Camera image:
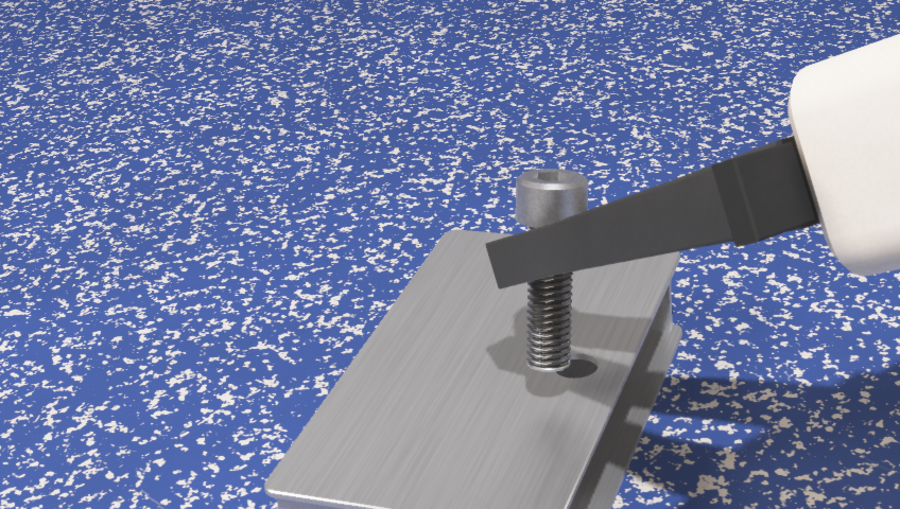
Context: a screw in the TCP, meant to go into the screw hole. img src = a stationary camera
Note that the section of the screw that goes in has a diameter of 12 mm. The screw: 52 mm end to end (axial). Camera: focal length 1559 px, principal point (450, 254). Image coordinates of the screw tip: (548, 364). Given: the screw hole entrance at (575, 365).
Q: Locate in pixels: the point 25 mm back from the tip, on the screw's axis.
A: (550, 275)
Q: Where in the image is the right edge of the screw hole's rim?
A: (598, 364)
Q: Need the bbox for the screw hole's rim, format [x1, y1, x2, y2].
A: [553, 353, 598, 378]
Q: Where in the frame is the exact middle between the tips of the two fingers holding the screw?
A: (532, 253)
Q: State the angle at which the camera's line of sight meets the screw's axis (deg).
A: 69
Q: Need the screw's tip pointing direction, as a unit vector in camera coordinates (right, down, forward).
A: [0.00, 0.96, 0.29]
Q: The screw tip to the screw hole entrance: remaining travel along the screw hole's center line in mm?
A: 11 mm
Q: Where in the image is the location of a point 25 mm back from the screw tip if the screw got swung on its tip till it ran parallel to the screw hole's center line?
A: (542, 283)
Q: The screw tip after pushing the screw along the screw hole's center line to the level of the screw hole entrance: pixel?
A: (550, 398)
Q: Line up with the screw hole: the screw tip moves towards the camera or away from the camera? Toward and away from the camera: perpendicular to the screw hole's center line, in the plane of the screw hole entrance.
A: away
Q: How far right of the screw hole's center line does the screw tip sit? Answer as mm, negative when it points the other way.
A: -7
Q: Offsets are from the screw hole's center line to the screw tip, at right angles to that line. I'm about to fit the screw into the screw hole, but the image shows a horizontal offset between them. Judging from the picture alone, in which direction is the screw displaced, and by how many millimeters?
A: Left, 7 mm.
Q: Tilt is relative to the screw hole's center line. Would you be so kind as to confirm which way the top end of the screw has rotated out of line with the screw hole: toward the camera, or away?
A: Away
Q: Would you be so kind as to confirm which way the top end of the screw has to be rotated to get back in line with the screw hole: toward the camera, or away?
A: Toward
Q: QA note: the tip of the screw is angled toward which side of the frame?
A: Left
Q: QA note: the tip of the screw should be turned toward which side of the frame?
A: Right
